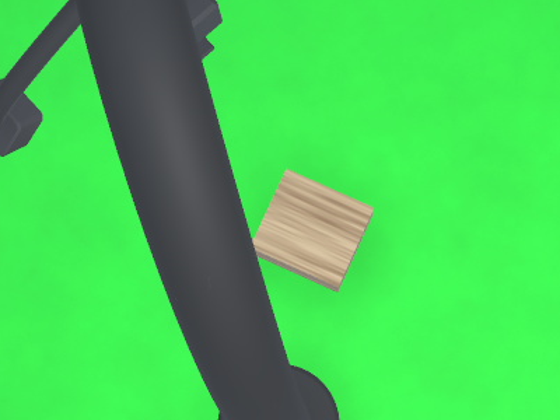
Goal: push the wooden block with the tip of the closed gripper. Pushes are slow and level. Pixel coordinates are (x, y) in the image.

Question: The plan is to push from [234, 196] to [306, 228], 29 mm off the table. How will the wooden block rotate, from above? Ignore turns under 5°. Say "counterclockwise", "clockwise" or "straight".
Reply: straight
